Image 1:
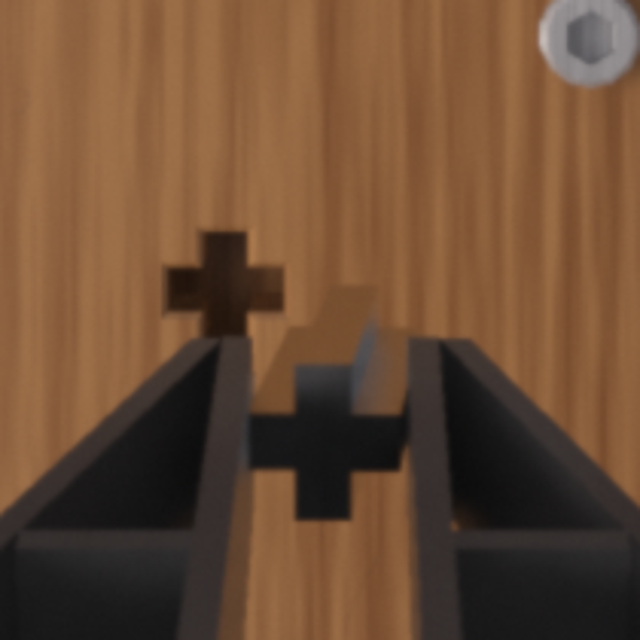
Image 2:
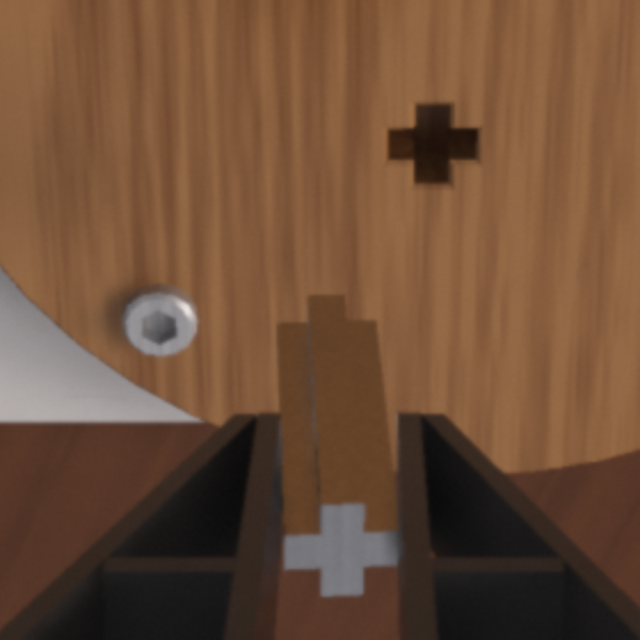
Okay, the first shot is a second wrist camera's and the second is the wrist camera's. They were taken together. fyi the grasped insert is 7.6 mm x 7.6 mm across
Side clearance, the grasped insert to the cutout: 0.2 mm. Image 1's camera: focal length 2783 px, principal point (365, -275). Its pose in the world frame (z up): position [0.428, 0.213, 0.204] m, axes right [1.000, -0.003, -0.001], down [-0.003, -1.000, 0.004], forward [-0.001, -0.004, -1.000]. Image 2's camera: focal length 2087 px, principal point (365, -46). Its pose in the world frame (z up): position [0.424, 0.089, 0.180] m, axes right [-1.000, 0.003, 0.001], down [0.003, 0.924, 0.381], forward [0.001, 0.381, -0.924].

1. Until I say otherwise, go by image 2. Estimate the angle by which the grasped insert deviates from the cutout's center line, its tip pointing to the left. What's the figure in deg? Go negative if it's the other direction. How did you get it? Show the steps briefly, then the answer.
Tip at (326, 336)
20 mm back along its center line: (339, 510)
If it were straight, that would be at (321, 500)
The difference has a component of 17.8 px to the right
At about 14.85 px/mm, that's 17.8 / 14.85 = 1.2 mm
Its rear end leans asin(1.2 / 20) = 3° that way, so its tip points to the left
So: 3
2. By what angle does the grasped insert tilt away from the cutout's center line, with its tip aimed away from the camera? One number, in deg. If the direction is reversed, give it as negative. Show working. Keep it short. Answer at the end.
If it were straight, the grasped insert would be seen about 33° from end-on
It's seen about 35° from end-on
Its rear end leans 35 - 33 = 2° further from the camera, so its tip points nearer to the camera
So: -2
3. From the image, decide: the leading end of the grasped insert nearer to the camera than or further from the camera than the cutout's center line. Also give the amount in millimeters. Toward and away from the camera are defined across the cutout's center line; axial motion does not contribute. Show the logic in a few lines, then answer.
Image 2: tip at (326, 336), cutout at (432, 146)
Image 1: tip at (354, 351), cutout at (225, 290)
Let g be the gap along the axis, d the offset away from image 2's camera, and s the offset to the right in image 2
s ≈ -8.9 mm
In image 2 it looks 13.9 mm out along the axis: 0.47 g + 0.88 d + 0.05 s = 13.9
In image 1 it looks 1.6 mm out along the axis: 0.21 g - 0.95 d + 0.25 s = 1.6
Solving: g = 26.9 mm, d = 1.9 mm
So: 1.9 mm further
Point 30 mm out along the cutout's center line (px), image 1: (198, 400)
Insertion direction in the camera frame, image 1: [0.00, 0.00, 1.00]
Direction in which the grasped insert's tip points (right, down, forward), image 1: [0.06, 0.04, 1.00]
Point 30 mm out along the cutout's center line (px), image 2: (444, 334)
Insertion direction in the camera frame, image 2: [0.00, -0.38, 0.92]
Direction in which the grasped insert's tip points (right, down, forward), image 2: [-0.06, -0.42, 0.91]
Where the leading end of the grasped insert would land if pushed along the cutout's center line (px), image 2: (331, 167)
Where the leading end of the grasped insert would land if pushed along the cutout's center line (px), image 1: (356, 259)
